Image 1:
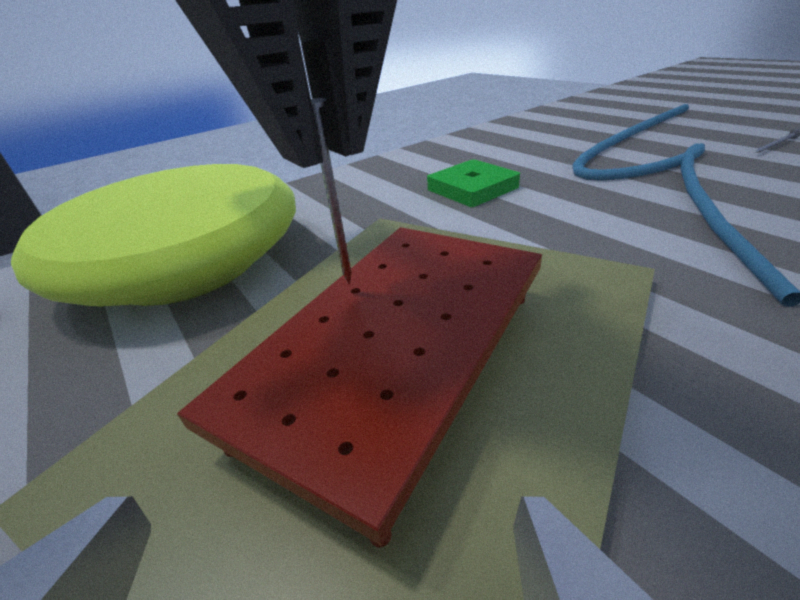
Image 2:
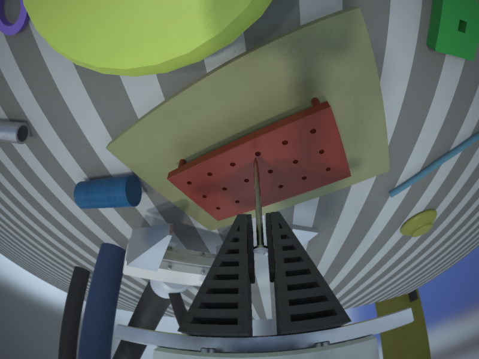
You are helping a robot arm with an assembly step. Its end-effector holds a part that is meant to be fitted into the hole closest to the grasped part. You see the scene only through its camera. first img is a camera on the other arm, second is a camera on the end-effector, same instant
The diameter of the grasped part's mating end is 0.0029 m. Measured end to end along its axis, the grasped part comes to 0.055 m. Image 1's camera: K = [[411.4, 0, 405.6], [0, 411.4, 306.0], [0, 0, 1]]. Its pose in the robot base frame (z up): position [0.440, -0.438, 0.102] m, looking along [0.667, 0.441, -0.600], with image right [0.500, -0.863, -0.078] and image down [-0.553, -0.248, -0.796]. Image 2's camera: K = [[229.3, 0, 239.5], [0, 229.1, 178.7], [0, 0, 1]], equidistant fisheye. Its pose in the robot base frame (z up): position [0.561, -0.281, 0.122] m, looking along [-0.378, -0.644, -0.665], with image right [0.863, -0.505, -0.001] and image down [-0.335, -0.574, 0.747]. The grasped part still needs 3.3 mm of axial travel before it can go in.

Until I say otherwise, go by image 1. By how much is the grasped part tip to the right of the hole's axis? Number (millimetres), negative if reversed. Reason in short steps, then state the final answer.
Tip at x=349, y=284, hole at x=355, y=290
Gap along the axis ≈ 3.3 mm
Pushed straight in, it lands at x=350, y=292
Its miss has a component of 4.7 px left
Scale that way ≈ 3.03 px/mm
Offset = 4.7 / 3.03 = 1.6 mm
Answer: -1.6
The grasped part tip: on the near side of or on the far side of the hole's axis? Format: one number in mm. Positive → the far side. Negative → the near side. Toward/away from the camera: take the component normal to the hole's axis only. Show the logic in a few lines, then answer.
Image 1: tip at x=349, y=284, hole at x=355, y=290
Image 2: tip at x=255, y=157, hole at x=257, y=153
Let g be the gap along the axis, d the offset away from image 1's camera, and s the offset to the right in image 1
s ≈ -1.6 mm
In image 1 it looks 2.4 mm out along the axis: 0.83 g + 0.56 d = 2.4
In image 2 it looks 2.1 mm out along the axis: 0.67 g - 0.68 d + 0.3 s = 2.1
Solving: g = 3.3 mm, d = -0.6 mm
Answer: -0.6
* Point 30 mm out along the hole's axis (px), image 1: x=339, y=206
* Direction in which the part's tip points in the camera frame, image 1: [0.08, 0.80, 0.60]
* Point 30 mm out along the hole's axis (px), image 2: x=261, y=196
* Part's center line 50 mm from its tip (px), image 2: x=260, y=240
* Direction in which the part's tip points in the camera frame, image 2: [0.00, -0.75, 0.66]
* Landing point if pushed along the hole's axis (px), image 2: x=255, y=153
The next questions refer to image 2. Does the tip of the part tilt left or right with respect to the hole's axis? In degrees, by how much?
0°
